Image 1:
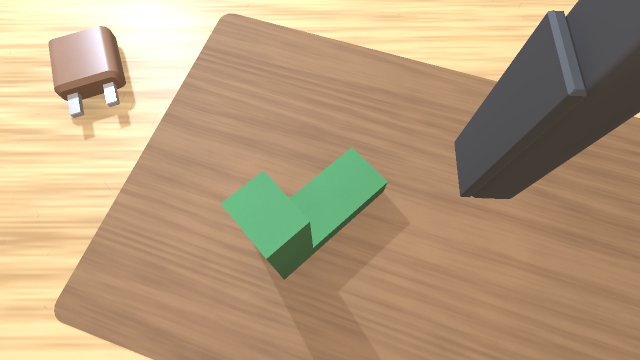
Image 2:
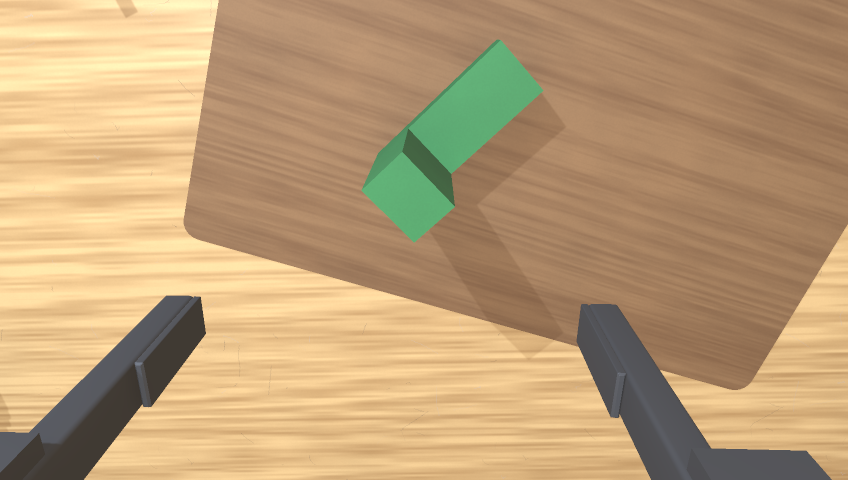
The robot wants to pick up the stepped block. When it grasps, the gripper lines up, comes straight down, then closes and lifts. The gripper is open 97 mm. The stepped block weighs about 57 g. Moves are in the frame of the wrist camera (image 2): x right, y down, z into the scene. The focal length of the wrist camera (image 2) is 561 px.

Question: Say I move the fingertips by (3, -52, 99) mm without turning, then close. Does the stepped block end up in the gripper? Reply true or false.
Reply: true
